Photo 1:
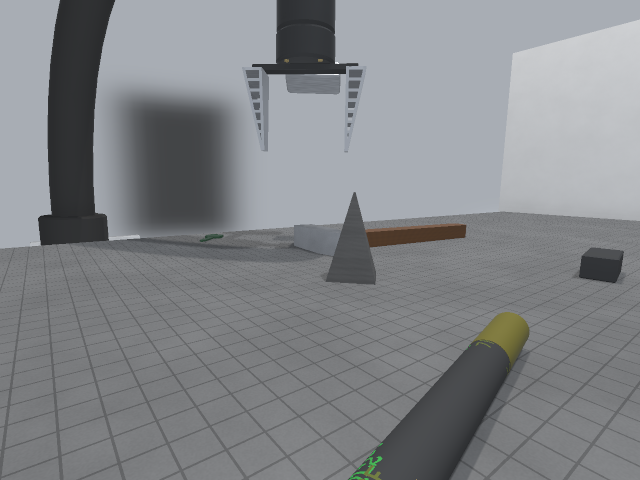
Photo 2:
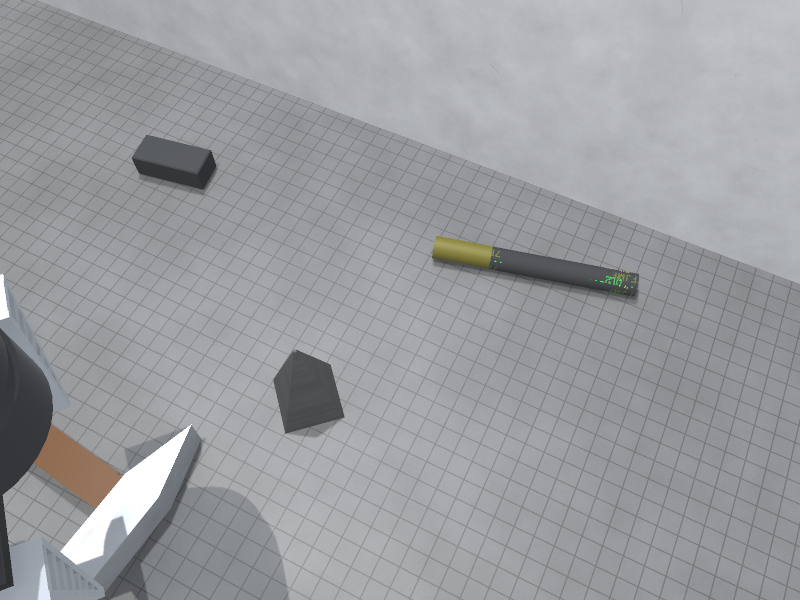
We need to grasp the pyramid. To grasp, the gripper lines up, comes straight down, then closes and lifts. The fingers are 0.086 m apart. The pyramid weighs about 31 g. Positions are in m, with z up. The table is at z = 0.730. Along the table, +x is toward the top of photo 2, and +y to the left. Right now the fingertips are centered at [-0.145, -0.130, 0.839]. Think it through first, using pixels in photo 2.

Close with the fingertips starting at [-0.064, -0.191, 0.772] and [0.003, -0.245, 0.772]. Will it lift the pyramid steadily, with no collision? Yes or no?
Open fingertips: [249, 388] and [346, 289]
Their height above the table: 0.042 m
Way in: clear.
The fingers overlap it by 0.012 m from their tips.
They meet a corner or a slope.
That's too steep for friction to hold.
Answer: No
